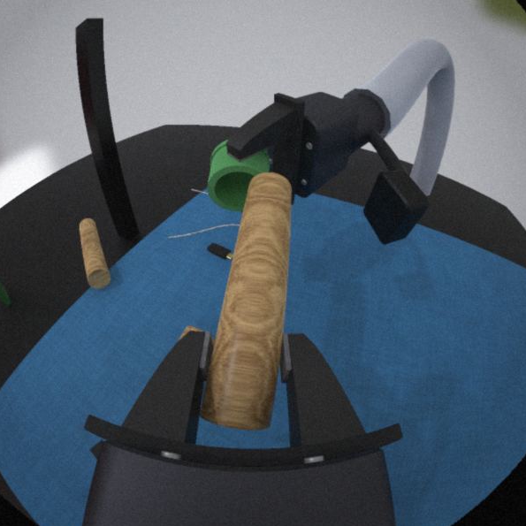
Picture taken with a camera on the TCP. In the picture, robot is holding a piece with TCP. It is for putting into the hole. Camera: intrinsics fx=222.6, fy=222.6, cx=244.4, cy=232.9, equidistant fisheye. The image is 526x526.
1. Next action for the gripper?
Swing the piece's tail end 8 degrees right, pivoting on its tip. Move the piece 20.0 mm left and 2.7 mm farther from the camera. Then guide it straight in.
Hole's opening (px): (238, 190)
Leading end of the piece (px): (270, 189)
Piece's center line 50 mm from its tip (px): (261, 256)
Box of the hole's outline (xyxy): [214, 171, 263, 207]
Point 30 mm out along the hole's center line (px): (237, 227)
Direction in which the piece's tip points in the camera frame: [0.16, -0.79, 0.59]
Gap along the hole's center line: 2.1 mm
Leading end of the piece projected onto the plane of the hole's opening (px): (269, 187)
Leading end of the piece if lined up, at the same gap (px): (238, 193)
